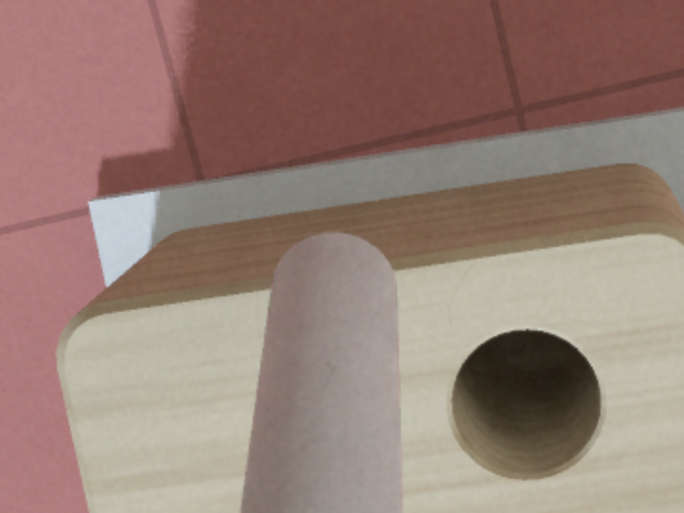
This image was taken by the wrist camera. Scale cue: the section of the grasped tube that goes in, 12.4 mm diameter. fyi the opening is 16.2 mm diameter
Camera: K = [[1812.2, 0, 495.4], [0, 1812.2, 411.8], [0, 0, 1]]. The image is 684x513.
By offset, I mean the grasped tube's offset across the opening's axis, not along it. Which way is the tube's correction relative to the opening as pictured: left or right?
Right
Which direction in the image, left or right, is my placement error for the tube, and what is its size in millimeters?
Left, 19 mm
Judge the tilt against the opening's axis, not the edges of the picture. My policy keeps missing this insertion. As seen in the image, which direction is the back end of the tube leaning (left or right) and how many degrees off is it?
Right, 4 degrees
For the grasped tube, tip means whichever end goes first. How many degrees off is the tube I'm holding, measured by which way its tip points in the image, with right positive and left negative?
-4°
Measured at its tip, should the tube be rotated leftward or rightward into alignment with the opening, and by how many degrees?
Rightward, 4°
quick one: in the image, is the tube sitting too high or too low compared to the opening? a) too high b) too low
a
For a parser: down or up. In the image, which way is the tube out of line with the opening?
up
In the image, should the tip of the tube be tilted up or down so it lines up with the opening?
down
